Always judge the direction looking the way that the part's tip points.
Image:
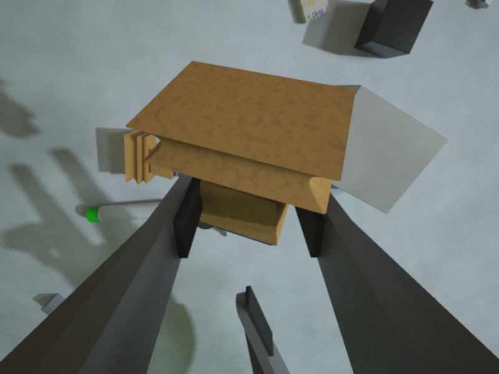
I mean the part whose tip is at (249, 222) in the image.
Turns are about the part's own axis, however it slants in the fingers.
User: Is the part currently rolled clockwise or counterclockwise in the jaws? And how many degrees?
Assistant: Clockwise, 20°
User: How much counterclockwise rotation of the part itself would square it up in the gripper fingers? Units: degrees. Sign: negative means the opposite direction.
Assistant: +20
